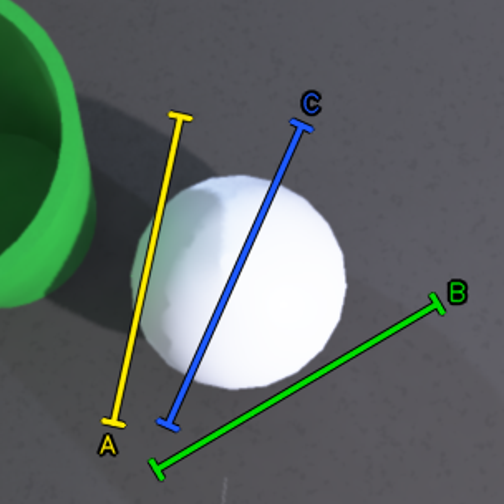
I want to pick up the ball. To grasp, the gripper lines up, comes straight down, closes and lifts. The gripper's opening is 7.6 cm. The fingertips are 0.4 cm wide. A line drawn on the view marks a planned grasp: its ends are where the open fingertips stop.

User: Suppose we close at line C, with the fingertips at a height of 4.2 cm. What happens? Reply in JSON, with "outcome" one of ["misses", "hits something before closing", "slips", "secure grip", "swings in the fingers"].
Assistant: {"outcome": "slips"}
